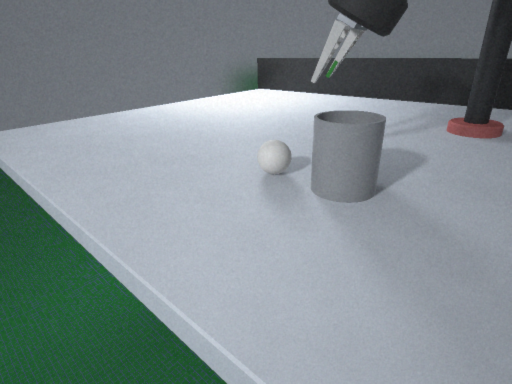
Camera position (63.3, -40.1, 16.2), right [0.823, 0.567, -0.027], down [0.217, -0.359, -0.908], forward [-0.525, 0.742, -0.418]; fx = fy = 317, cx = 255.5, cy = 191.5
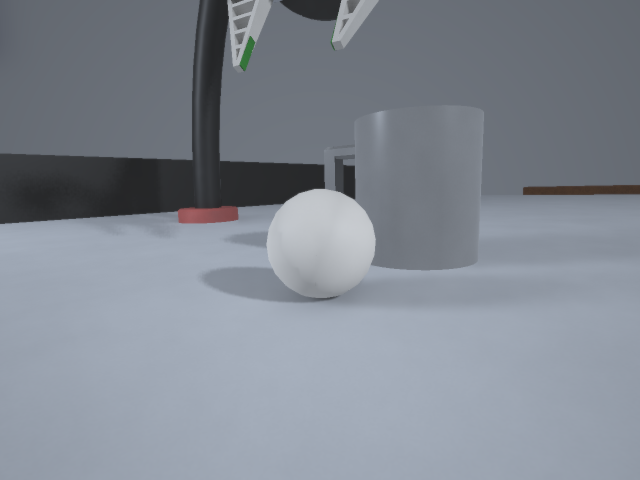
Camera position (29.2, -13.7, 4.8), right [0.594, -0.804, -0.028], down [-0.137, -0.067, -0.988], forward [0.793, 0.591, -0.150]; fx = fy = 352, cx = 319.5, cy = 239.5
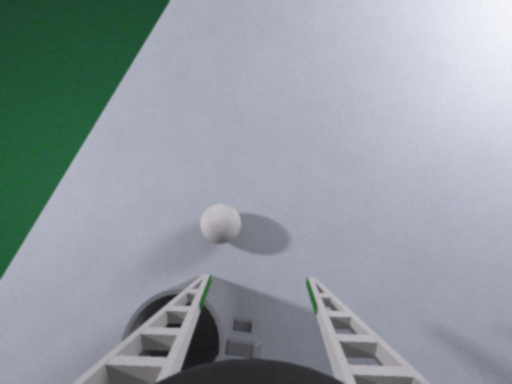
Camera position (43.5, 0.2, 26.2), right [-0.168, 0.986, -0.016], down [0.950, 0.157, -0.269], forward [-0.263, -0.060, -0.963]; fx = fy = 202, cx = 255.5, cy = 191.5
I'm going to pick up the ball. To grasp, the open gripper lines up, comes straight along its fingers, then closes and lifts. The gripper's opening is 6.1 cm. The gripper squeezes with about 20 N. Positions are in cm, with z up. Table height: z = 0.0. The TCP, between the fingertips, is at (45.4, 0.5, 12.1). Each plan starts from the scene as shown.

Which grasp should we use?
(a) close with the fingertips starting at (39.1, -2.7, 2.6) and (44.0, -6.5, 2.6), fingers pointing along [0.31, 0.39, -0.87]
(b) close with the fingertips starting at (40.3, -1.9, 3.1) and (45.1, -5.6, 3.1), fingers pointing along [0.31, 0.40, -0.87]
(a)

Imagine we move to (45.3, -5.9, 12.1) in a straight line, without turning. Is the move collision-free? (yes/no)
yes

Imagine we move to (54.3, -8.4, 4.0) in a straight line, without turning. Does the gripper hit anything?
Yes
